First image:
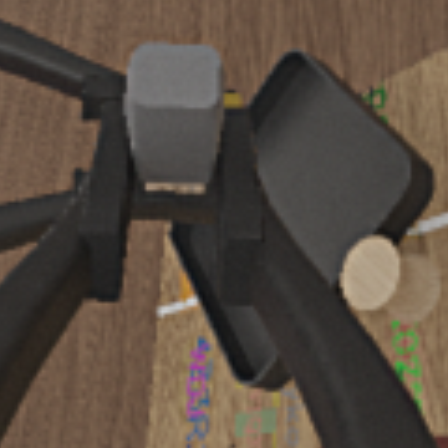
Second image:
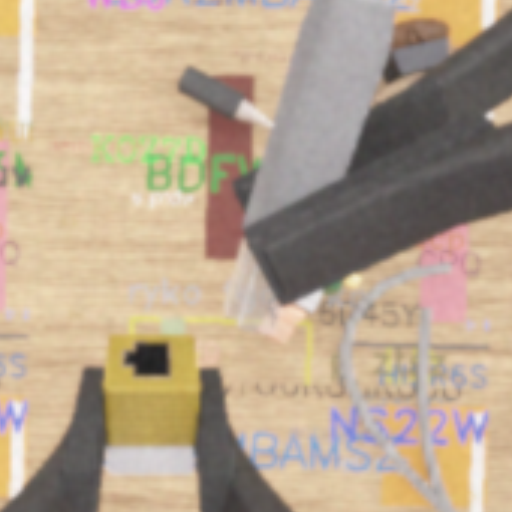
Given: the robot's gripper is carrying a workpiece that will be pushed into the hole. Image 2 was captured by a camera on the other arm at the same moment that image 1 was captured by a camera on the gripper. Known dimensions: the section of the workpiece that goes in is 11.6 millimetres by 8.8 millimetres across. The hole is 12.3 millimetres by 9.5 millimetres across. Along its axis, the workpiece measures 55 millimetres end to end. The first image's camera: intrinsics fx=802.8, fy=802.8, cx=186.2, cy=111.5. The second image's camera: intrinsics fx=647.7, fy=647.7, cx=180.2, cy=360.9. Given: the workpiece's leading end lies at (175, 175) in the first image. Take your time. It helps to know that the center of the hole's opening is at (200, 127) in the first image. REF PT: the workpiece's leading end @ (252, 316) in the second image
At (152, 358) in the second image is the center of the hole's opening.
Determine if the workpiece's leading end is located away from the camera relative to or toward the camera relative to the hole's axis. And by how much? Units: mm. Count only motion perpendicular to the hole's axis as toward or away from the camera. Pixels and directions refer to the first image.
Toward, 19.3 mm
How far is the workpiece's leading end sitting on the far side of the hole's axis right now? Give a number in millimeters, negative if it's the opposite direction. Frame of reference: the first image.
-19.3
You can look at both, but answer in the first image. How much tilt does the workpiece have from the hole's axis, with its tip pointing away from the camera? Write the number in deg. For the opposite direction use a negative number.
10
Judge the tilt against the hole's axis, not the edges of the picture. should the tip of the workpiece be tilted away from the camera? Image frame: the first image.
no
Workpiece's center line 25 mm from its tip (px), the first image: (175, 139)
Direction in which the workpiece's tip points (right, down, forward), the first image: [-0.01, 0.33, 0.94]
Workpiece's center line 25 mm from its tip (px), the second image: (292, 194)
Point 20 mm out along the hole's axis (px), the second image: (153, 274)
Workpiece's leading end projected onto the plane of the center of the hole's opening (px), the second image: (245, 375)
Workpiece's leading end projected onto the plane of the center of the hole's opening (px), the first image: (174, 202)
